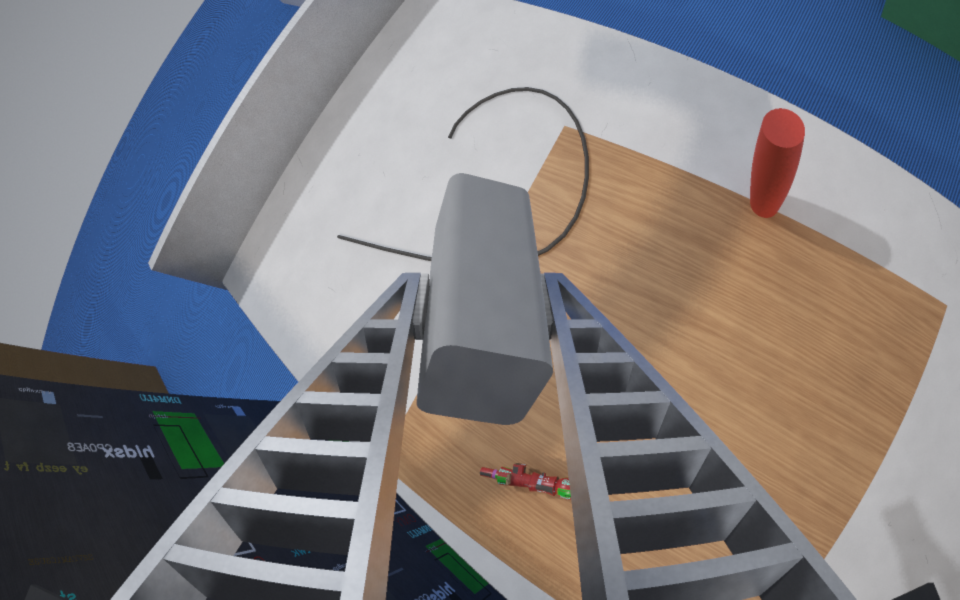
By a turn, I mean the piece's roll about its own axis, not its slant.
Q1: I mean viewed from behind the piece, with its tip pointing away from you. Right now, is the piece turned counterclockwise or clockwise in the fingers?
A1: clockwise
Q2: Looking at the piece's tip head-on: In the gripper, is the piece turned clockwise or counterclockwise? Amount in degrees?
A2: counterclockwise, 16°
